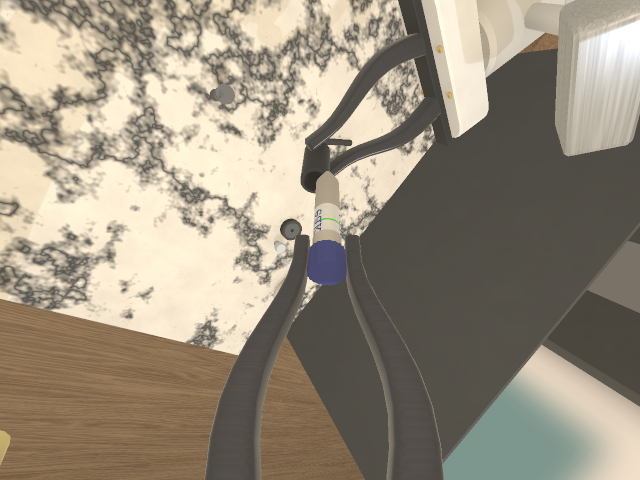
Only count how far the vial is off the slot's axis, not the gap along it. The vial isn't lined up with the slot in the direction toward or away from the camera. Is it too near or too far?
Too near

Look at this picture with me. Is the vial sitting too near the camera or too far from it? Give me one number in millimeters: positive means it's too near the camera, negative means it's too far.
+7.6 mm

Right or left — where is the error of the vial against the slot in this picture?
Right

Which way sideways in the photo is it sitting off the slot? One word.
right

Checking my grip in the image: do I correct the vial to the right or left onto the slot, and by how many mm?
Left, 8.7 mm
